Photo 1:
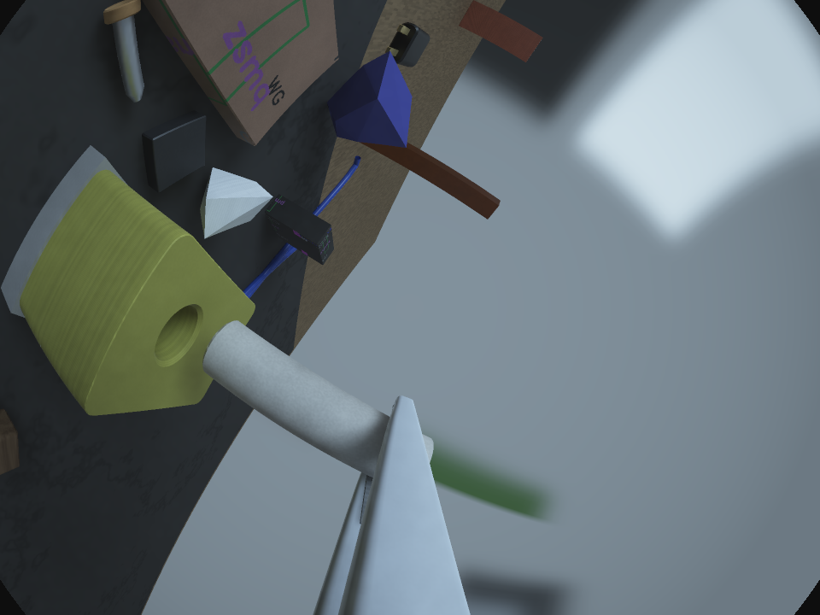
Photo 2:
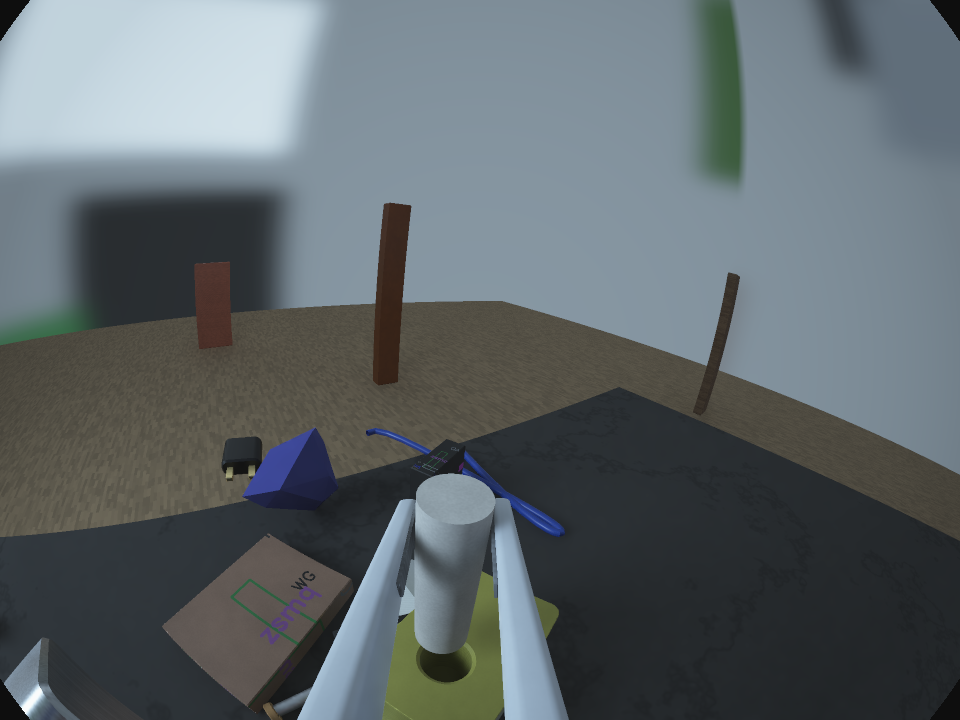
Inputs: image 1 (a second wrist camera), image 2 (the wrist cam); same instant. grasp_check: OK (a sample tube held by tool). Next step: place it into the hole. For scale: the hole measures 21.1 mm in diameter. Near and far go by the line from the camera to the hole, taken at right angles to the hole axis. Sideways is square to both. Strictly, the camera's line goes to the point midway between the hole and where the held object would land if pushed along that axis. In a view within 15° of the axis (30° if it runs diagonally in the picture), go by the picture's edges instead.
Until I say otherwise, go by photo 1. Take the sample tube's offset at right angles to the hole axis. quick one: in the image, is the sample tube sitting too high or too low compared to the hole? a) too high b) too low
a

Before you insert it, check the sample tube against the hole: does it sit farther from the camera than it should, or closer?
Farther

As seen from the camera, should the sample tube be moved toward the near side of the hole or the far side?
near

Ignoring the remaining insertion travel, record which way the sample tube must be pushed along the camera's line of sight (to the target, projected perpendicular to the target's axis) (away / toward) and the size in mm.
Toward, 3 mm
